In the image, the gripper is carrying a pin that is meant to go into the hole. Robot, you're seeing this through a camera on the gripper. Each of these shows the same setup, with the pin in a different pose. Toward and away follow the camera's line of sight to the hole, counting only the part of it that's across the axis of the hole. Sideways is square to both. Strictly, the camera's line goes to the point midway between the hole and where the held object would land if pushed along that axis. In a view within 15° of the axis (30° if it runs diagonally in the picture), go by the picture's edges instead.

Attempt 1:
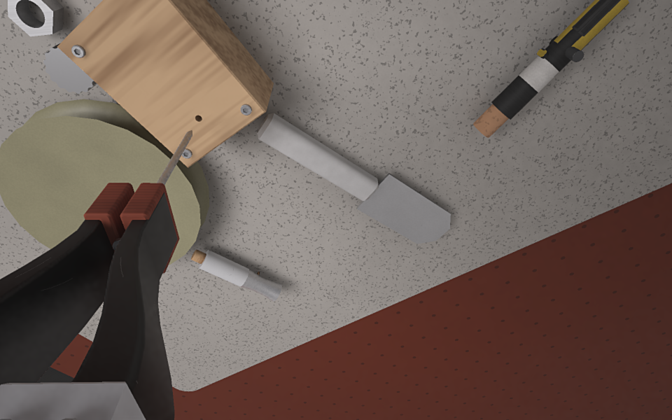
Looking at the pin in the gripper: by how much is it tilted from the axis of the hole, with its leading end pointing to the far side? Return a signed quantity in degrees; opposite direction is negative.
0

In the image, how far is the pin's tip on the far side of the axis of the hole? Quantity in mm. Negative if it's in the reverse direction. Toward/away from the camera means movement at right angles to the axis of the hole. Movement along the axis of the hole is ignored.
0.0

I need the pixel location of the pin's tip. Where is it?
x=191, y=130

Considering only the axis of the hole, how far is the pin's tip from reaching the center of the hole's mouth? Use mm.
10.7 mm

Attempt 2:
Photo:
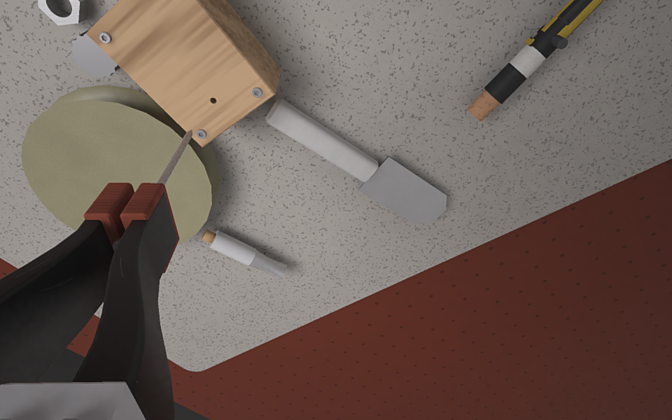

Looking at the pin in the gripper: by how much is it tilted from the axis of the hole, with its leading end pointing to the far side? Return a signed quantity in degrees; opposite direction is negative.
0

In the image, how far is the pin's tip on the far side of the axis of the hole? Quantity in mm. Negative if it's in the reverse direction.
1.3

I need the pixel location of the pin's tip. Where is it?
x=191, y=130

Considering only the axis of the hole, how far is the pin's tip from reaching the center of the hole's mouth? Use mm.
28.4 mm

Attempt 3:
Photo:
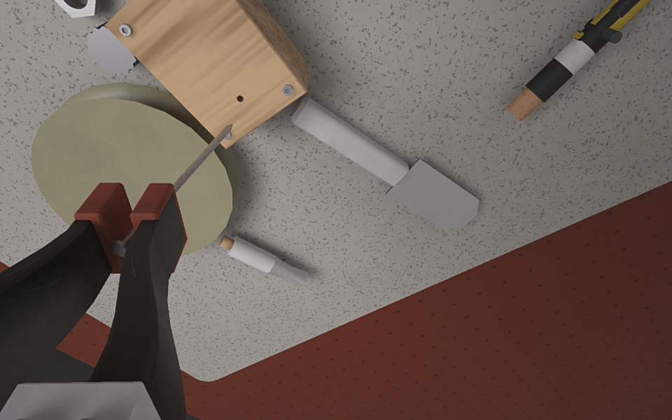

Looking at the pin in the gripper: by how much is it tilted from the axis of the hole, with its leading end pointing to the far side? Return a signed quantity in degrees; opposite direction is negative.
-11

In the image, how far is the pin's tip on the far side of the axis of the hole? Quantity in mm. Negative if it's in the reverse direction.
2.3

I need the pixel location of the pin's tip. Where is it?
x=232, y=123

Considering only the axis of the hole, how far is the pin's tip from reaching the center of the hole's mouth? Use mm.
18.1 mm

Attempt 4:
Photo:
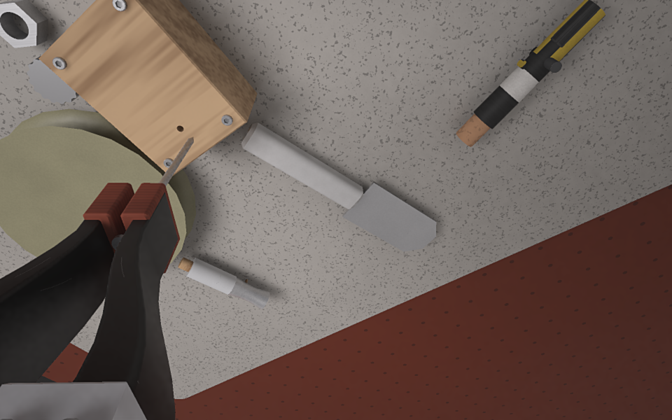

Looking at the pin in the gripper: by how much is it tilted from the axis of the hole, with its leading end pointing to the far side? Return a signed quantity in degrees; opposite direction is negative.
2

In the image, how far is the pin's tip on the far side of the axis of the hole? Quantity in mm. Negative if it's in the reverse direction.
-5.6

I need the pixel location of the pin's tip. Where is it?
x=193, y=137

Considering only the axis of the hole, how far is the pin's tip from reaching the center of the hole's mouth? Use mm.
9.8 mm

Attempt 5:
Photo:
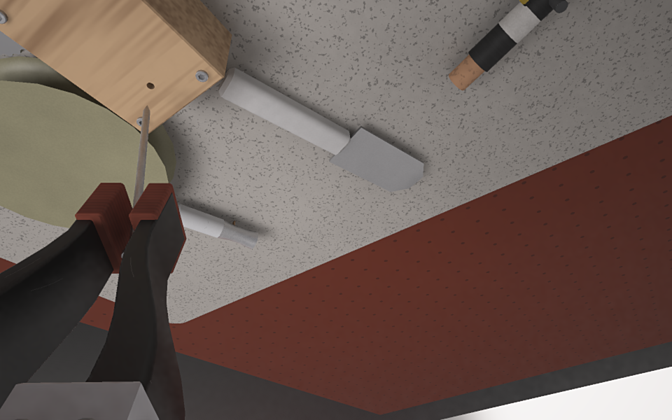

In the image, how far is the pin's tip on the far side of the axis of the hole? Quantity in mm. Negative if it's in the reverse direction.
2.0

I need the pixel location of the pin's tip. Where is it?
x=147, y=105

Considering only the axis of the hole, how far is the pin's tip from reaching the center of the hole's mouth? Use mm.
8.9 mm

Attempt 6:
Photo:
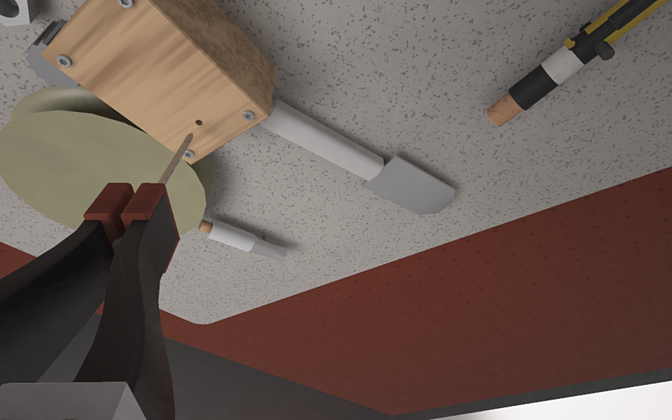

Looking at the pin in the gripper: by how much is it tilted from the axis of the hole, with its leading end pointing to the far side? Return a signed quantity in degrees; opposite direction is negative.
14

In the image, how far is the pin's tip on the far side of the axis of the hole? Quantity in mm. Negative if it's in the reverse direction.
3.0

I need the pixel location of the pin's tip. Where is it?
x=192, y=132

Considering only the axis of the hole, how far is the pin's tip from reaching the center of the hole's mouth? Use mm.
3.3 mm

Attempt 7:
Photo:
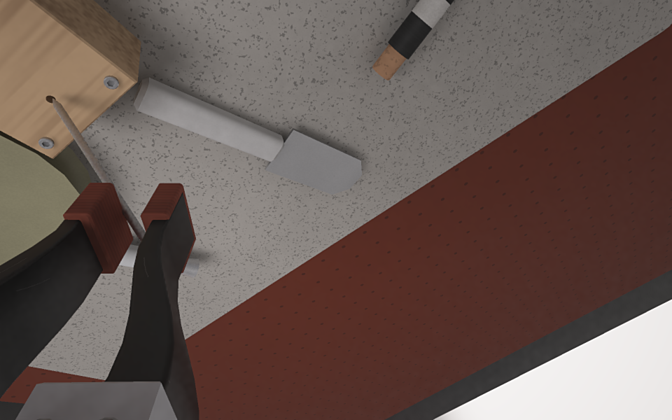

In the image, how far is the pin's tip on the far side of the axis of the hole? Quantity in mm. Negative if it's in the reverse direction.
-2.0

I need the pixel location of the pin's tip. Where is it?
x=53, y=98

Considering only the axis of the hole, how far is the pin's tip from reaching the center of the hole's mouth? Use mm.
2.3 mm

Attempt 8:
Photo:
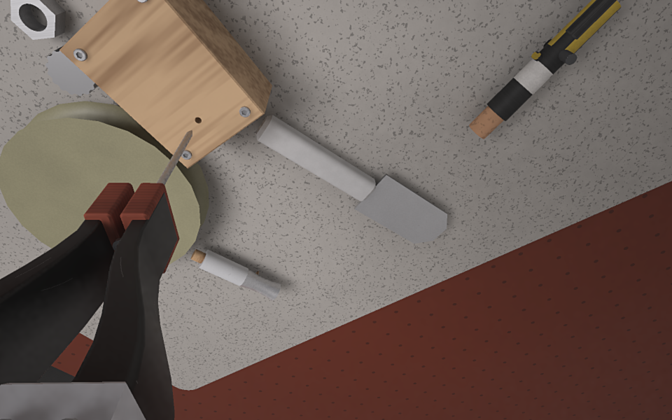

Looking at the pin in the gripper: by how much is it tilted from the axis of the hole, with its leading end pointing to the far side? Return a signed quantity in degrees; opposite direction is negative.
0

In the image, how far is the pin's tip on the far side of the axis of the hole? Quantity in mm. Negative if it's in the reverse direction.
-2.1

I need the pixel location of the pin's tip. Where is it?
x=191, y=130

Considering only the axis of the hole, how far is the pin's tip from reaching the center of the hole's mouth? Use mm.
12.9 mm
